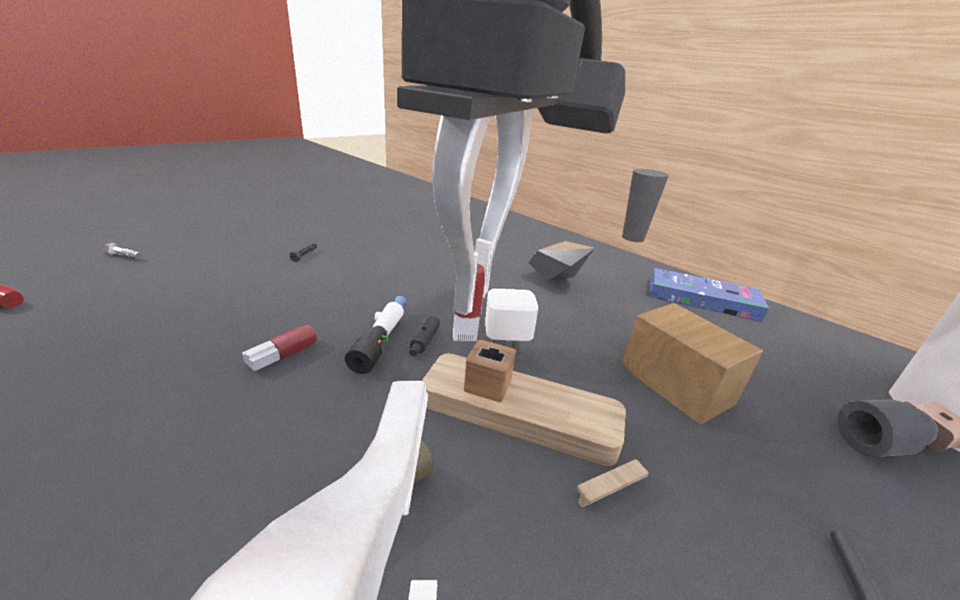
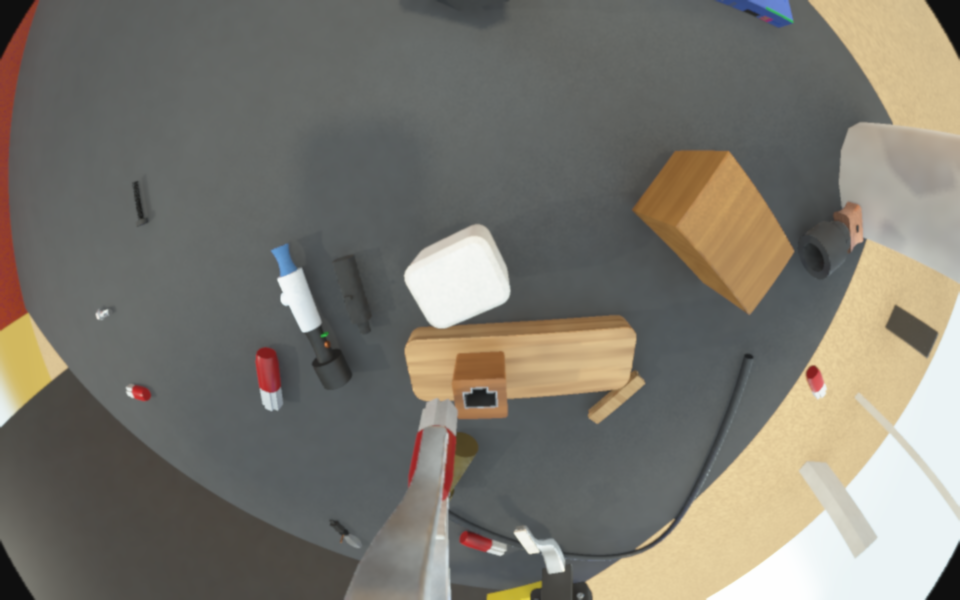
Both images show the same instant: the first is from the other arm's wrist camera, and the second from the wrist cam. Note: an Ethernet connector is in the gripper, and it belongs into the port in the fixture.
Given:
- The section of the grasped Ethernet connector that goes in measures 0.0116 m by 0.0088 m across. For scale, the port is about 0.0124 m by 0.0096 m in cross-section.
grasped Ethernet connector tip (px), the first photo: x=464, y=337
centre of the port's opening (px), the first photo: x=491, y=354
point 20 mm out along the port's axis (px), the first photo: x=495, y=321
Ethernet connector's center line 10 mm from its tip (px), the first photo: x=466, y=320
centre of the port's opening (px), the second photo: x=480, y=400
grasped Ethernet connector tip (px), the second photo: x=440, y=409
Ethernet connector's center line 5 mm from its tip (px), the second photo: x=439, y=418
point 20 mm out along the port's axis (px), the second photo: x=478, y=436
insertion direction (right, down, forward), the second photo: [0.03, -0.38, 0.92]
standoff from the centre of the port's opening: 5.8 mm
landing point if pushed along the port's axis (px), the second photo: x=442, y=399
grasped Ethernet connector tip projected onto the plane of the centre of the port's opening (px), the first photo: x=463, y=346
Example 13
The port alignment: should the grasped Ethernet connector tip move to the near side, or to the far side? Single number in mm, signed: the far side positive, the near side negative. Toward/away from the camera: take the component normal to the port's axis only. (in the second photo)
-2.5
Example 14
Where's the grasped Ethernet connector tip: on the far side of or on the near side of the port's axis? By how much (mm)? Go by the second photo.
2.5 mm to the far side
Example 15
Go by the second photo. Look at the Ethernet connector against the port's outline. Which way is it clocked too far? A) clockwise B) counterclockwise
B
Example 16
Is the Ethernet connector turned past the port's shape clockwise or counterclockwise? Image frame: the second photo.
counterclockwise
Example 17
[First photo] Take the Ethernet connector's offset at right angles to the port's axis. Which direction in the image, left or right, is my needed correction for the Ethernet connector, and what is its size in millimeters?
Right, 14.3 mm
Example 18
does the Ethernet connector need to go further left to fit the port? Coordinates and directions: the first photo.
no
